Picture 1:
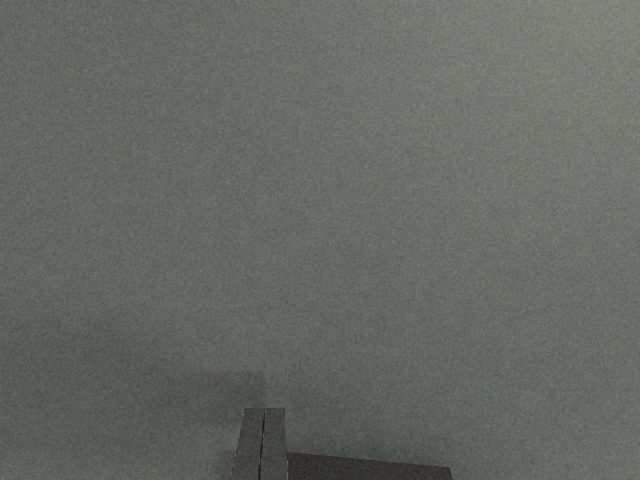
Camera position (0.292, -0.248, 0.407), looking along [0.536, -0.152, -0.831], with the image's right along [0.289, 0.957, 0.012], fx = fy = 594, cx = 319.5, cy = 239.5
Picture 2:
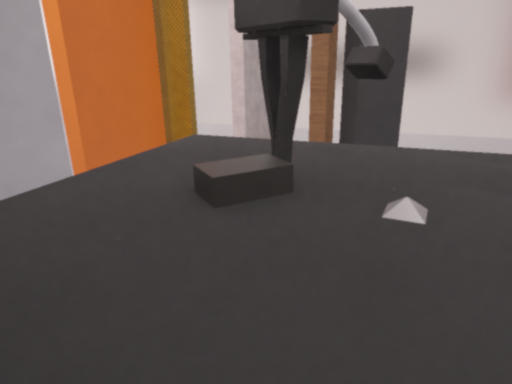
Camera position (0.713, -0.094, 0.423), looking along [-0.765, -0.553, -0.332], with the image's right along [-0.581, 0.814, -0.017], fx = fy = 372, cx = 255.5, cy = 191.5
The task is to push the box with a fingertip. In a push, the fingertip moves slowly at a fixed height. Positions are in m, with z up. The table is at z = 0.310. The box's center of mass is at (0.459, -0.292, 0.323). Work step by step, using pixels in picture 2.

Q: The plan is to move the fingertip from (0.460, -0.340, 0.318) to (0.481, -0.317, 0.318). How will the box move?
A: Center of mass: (243, 178)
Path: (203, 175) to (206, 185)
Looking along the push, its line passes 0.033 m right of the center of mass.
Pushing on the right turns it counterclockwise.
Answer: It slides, and turns counterclockwise by about 20° (seen from above).
